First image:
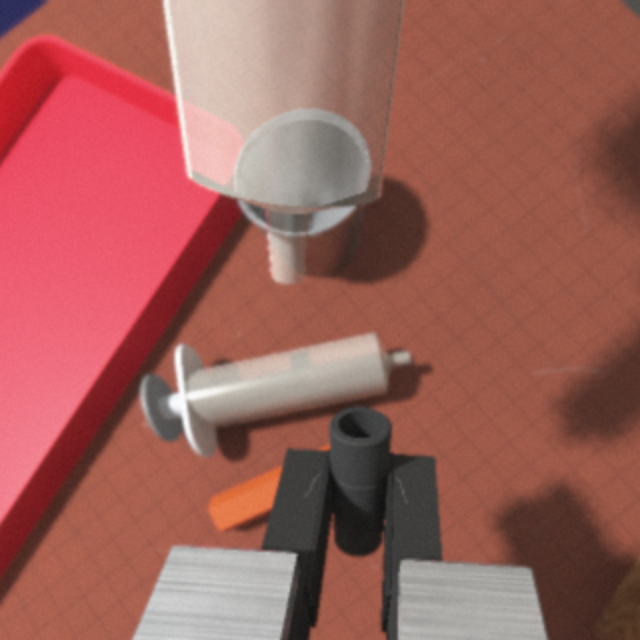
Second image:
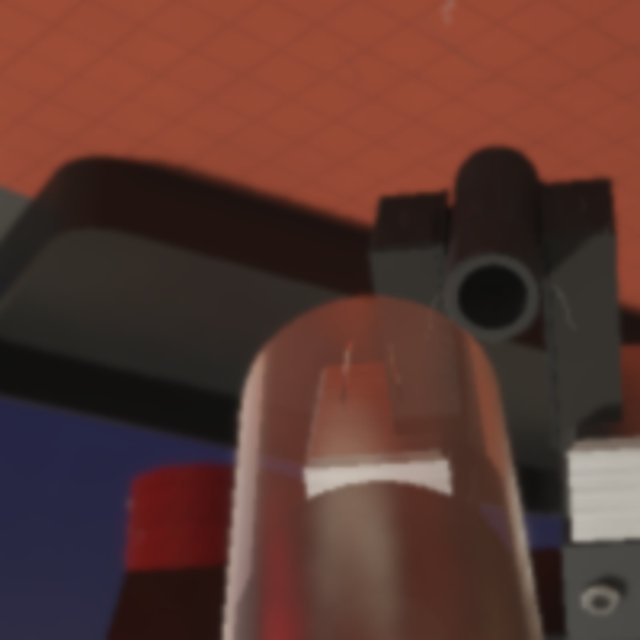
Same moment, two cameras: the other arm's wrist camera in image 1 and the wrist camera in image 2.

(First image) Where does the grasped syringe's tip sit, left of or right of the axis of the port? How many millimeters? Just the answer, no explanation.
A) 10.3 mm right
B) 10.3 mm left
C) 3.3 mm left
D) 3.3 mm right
B
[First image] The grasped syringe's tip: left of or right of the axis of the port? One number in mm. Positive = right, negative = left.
-10.3
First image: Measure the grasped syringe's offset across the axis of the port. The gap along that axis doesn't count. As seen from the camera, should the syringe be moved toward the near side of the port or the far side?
near
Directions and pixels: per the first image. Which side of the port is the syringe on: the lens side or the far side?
the far side
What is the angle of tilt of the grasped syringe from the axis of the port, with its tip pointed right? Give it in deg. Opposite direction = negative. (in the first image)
-6
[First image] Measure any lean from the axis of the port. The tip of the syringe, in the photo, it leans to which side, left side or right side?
left
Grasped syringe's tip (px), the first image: (287, 277)
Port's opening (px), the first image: (360, 424)
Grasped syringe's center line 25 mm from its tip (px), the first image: (287, 26)
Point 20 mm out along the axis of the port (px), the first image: (363, 305)
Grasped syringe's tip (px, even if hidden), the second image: (369, 354)
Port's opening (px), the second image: (492, 297)
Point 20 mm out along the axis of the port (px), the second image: (489, 387)
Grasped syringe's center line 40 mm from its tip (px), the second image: (380, 597)
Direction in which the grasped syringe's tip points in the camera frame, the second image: [-0.03, -0.61, 0.79]
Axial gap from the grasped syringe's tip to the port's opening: 21.3 mm
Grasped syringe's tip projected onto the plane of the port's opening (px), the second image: (384, 260)
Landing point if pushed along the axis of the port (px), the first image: (300, 402)
